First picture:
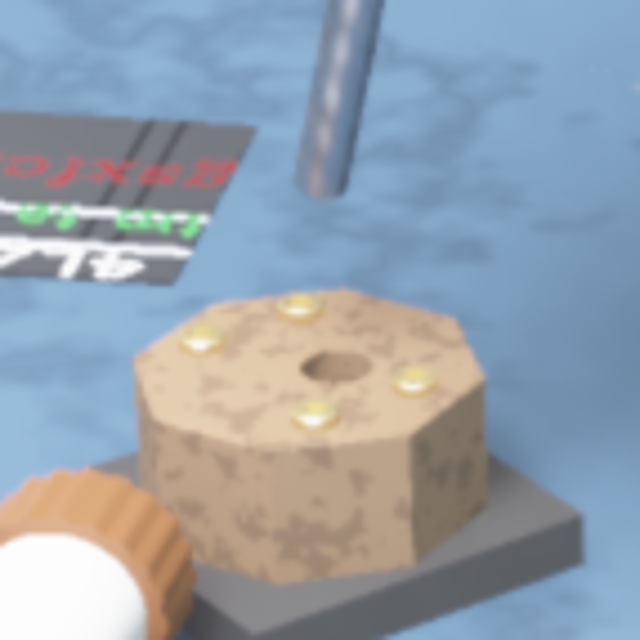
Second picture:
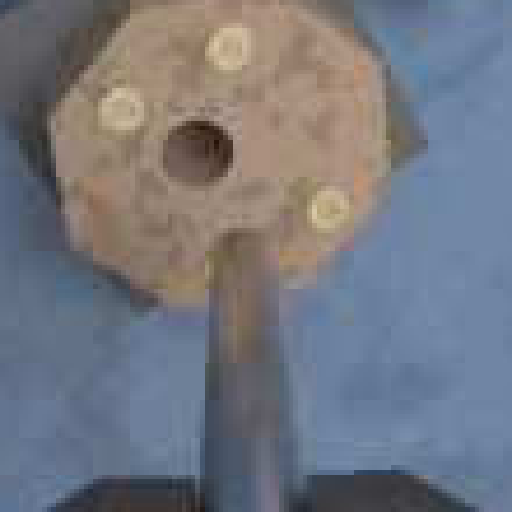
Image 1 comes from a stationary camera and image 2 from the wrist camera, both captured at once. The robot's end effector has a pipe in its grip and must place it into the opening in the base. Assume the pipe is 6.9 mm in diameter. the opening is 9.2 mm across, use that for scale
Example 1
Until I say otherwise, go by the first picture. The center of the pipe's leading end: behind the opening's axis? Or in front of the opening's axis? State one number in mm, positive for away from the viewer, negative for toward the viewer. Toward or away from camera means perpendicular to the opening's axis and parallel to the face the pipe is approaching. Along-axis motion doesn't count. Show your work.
The first picture: tip at (320, 183), opening at (336, 367)
The second picture: tip at (244, 257), opening at (197, 154)
Let g be the gap along the axis, d the offset away from the first picture's camera, and s the offset to the right in the first picture
s ≈ -1.2 mm
In the first picture it looks 23.0 mm out along the axis: 0.89 g + 0.46 d = 23.0
In the second picture it looks 12.1 mm out along the axis: 0.43 g + 0.84 d - 0.33 s = 12.1
Solving: g = 25.3 mm, d = 1.0 mm
So: 1.0
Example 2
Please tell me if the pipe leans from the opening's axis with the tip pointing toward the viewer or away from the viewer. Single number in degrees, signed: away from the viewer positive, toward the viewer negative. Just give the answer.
12
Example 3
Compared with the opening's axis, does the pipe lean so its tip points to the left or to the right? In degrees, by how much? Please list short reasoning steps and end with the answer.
Tip at (320, 183)
20 mm back along its center line: (345, 53)
If it were straight, that would be at (314, 35)
The difference has a component of 30.9 px to the right
At about 8.24 px/mm, that's 30.9 / 8.24 = 3.7 mm
Its back end leans asin(3.7 / 20) = 11° that way, so its tip points to the left
So: 11° left
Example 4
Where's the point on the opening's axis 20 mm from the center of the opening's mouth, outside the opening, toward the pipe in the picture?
(331, 224)
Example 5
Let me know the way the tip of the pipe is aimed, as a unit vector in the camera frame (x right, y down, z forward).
[-0.24, 0.79, 0.57]
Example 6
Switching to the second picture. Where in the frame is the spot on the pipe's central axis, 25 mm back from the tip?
(246, 338)
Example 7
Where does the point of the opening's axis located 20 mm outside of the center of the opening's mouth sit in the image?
(225, 227)
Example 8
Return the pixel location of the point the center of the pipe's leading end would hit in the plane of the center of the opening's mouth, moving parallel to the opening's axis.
(206, 161)
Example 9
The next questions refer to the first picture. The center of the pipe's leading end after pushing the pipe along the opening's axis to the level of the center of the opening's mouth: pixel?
(327, 364)
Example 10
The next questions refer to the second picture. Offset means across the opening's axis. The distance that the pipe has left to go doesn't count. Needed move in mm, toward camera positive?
1.3 mm
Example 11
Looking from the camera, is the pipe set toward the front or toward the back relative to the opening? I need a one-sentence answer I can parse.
It is set toward the back.
